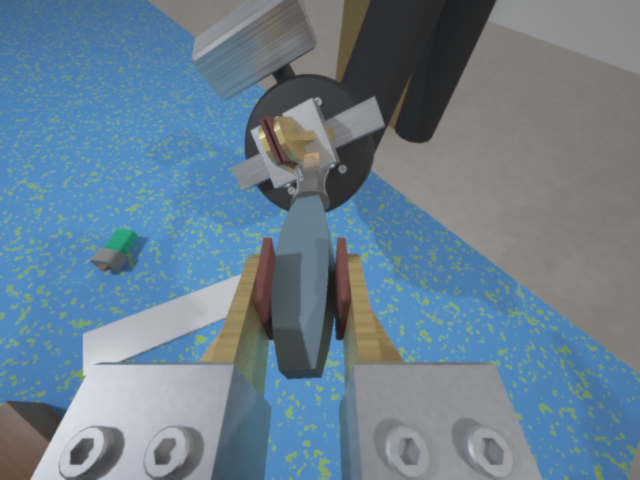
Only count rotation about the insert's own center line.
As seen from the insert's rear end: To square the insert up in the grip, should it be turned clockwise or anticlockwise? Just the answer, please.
clockwise
